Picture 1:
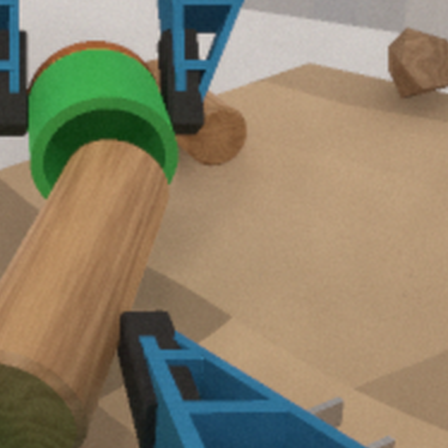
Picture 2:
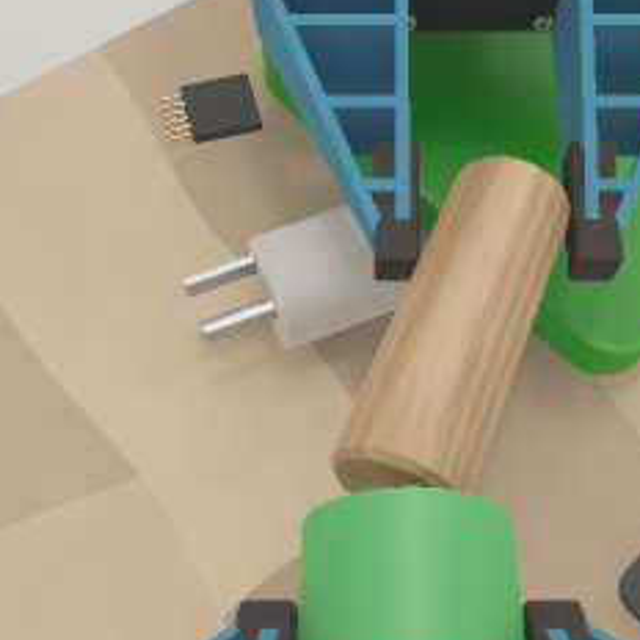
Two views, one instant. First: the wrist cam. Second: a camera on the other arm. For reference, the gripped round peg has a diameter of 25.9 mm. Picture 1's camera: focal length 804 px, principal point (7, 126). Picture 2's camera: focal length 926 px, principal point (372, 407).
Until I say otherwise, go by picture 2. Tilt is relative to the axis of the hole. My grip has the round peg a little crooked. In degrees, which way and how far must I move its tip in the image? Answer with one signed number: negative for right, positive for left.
-21°
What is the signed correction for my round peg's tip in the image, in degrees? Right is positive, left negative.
21°
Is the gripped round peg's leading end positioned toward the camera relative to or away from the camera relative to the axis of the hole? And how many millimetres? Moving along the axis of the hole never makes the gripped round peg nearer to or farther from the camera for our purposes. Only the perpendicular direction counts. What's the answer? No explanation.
Away, 1 mm
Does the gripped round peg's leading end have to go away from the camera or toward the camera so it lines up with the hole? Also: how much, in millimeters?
Toward, 1 mm
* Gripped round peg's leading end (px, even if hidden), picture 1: (117, 183)
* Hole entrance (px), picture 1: (104, 161)
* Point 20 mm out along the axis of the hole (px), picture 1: (113, 209)
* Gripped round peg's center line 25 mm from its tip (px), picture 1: (89, 243)
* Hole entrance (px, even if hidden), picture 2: (407, 531)
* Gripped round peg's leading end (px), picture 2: (393, 492)
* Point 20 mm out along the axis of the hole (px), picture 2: (405, 429)
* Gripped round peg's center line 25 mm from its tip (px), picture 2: (438, 380)
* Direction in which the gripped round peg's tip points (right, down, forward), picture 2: [-0.36, 0.82, -0.45]
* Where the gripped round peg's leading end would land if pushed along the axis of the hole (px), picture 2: (393, 533)
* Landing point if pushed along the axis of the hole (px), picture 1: (113, 165)
